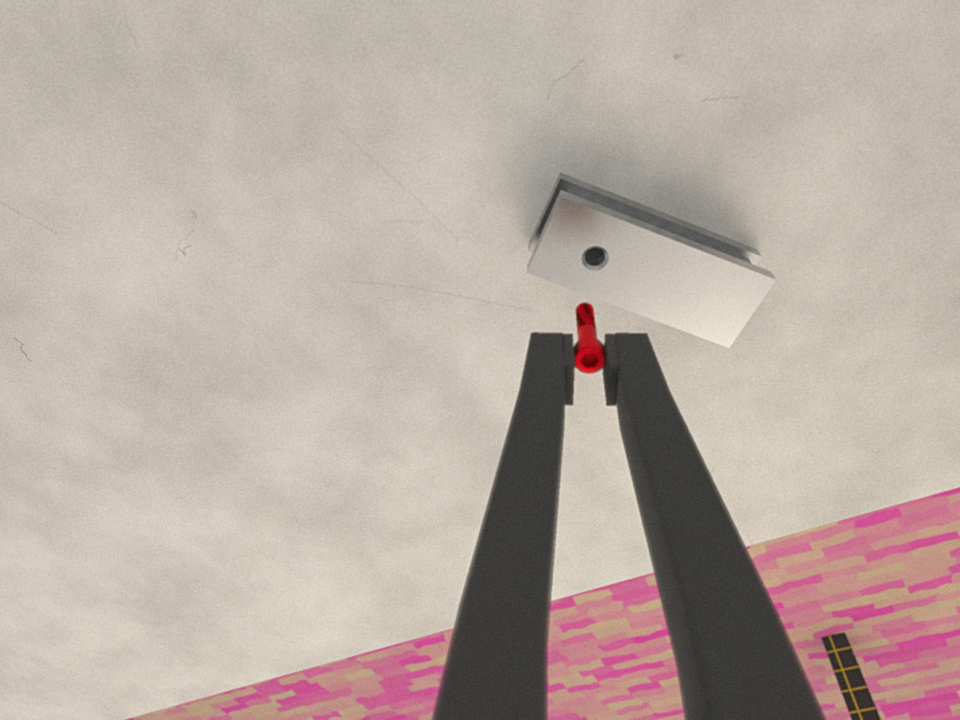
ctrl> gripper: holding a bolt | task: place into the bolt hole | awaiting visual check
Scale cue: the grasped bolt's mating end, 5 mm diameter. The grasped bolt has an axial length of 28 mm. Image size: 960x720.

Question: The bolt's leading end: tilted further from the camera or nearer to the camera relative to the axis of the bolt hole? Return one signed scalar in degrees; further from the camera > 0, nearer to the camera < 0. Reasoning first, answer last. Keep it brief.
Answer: If it were straight, the bolt would be seen about 29° from end-on
It's seen about 25° from end-on
Its back end leans 29 - 25 = 4° nearer to the camera, so its leading end points further from the camera
=> 4
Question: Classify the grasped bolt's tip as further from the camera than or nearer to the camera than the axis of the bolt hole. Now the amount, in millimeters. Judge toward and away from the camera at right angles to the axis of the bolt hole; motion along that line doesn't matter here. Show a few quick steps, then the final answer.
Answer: Leading end at (584, 310), bolt hole at (595, 258)
Gap along the axis ≈ 27.7 mm
Pushed straight in, it lands at (580, 265)
Its miss has a component of 5.4 px further from the camera
Scale that way ≈ 3.01 px/mm
Offset = 5.4 / 3.01 = 1.8 mm
=> 1.8 mm further
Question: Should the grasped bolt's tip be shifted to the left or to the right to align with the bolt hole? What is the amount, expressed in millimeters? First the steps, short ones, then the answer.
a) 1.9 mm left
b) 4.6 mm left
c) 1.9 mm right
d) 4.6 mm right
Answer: Leading end at (584, 310), bolt hole at (595, 258)
Gap along the axis ≈ 27.7 mm
Pushed straight in, it lands at (580, 265)
Its miss has a component of 15.3 px to the left
Scale that way ≈ 3.36 px/mm
Offset = 15.3 / 3.36 = 4.6 mm
=> d
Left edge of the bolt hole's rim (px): (584, 259)
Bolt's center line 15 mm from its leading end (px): (587, 335)
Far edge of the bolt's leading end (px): (585, 318)
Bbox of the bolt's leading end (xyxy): [575, 302, 593, 318]
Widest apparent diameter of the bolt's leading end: 18 px
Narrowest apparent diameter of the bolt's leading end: 16 px
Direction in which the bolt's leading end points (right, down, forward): [0.10, -0.49, 0.87]
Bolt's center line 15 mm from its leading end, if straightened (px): (587, 338)
